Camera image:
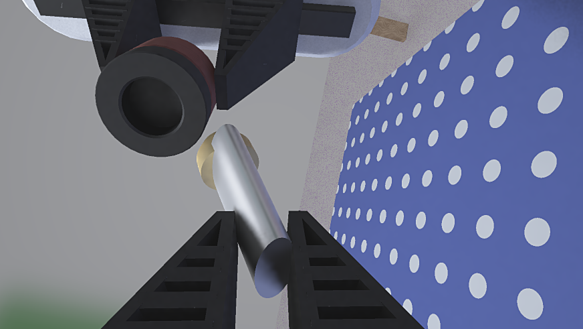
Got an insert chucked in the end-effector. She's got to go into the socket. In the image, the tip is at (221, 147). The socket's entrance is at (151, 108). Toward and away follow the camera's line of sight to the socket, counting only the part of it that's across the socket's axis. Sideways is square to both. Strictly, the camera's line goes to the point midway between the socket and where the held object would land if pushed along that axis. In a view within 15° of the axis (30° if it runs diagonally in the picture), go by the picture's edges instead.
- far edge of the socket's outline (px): (140, 132)
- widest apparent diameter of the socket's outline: 65 px
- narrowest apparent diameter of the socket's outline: 54 px
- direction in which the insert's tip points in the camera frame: [-0.35, -0.61, 0.71]
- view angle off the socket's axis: 28°
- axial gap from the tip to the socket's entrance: 5.8 mm
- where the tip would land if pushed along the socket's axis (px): (224, 138)

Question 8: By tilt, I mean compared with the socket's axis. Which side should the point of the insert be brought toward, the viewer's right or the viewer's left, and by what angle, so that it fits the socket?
The viewer's right, 24°

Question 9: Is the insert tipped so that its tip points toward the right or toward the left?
Its tip points toward the left.
